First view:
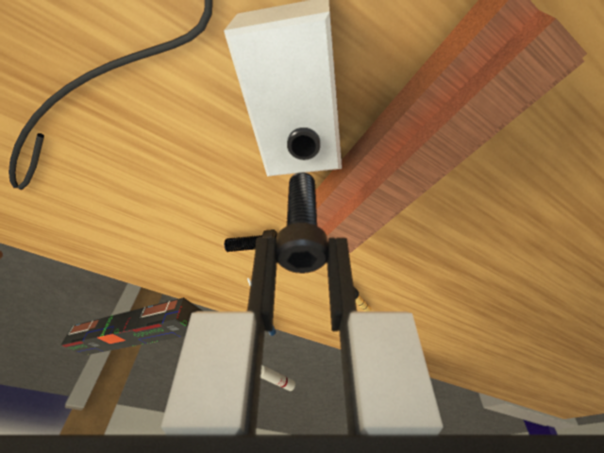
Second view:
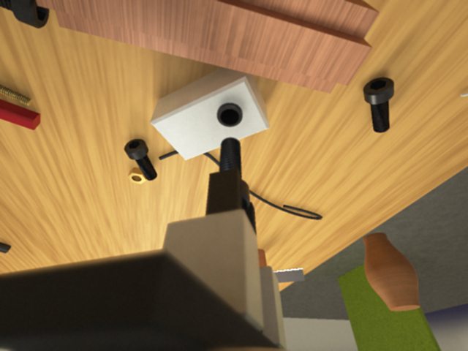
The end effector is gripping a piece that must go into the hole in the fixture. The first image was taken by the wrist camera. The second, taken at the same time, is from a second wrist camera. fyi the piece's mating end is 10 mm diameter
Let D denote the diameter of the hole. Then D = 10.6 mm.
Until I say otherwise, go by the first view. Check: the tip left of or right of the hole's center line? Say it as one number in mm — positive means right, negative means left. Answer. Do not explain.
0
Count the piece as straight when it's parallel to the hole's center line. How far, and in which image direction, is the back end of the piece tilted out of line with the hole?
3° to the right
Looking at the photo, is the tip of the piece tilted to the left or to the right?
To the left.
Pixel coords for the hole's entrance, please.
(303, 146)
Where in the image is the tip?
(302, 182)
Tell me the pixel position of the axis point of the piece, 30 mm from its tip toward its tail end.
(302, 245)
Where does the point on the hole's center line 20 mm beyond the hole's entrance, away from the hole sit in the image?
(301, 175)
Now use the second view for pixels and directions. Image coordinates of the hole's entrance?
(229, 117)
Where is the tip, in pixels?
(230, 144)
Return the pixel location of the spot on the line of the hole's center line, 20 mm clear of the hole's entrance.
(229, 141)
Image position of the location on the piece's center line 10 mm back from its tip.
(230, 159)
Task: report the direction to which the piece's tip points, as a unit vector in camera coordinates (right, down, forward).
[0.00, -0.73, 0.68]
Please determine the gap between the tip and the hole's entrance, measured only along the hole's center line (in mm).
23 mm
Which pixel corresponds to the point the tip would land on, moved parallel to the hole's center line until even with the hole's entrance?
(230, 116)
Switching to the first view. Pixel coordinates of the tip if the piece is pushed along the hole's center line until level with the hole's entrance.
(304, 147)
